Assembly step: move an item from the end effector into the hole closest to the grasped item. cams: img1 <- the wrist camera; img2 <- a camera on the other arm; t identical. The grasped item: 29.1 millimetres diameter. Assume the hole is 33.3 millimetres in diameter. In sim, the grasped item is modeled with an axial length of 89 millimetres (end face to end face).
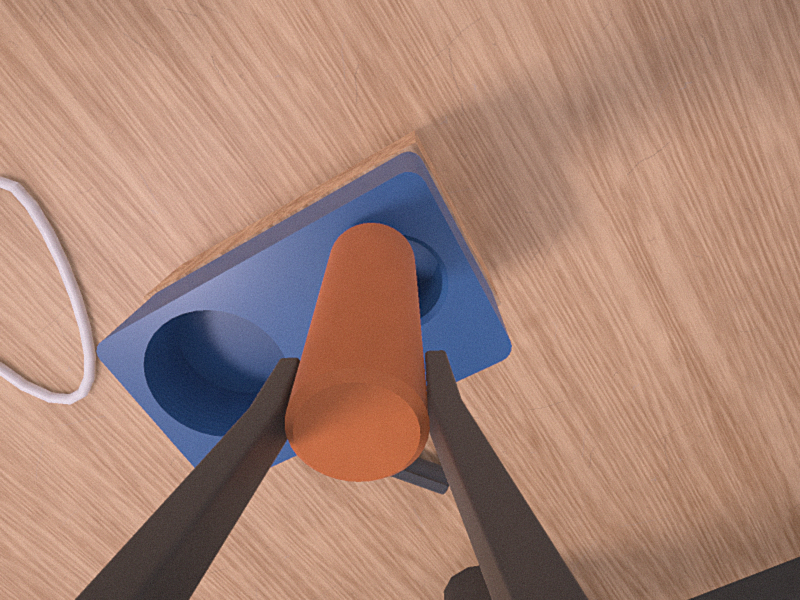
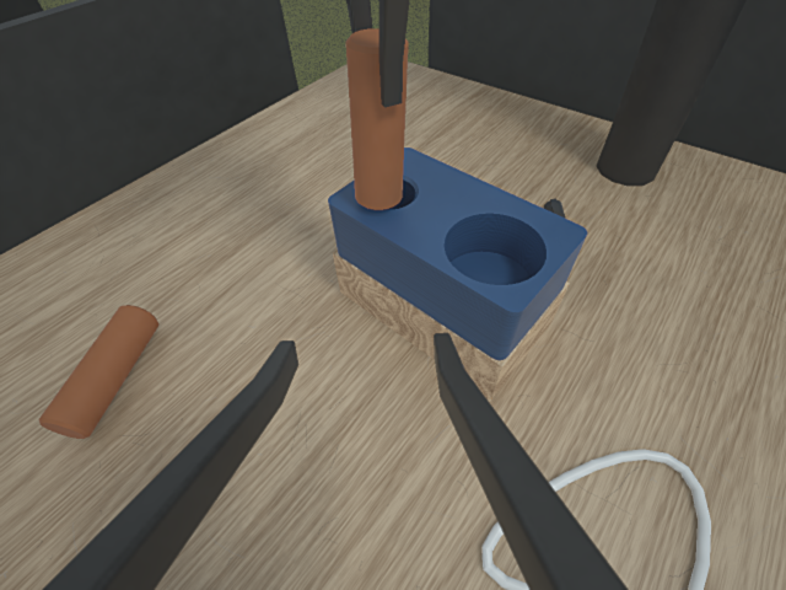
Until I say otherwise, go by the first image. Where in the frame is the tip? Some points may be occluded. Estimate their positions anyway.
[372, 261]
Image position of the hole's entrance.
[396, 284]
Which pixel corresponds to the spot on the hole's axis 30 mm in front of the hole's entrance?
[394, 320]
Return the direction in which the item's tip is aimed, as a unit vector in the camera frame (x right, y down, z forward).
[-0.01, -0.45, 0.89]
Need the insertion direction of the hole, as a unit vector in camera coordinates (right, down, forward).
[0.02, -0.39, 0.92]
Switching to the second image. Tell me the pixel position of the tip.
[378, 197]
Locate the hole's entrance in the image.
[389, 190]
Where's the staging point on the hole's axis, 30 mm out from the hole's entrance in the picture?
[387, 149]
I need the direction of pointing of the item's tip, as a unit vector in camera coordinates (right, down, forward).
[-0.02, 0.66, 0.75]
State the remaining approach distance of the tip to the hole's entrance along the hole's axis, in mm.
3 mm
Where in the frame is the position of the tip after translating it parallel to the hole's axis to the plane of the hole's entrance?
[379, 202]
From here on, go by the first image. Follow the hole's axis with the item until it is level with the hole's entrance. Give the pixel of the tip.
[373, 258]
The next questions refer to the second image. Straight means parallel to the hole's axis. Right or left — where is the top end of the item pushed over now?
It is pushed over to the right.
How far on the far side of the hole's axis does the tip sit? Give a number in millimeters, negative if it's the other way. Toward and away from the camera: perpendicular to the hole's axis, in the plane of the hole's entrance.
-11
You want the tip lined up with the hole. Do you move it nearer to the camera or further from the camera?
further
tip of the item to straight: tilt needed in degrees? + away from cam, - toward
+2°
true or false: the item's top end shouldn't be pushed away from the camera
true
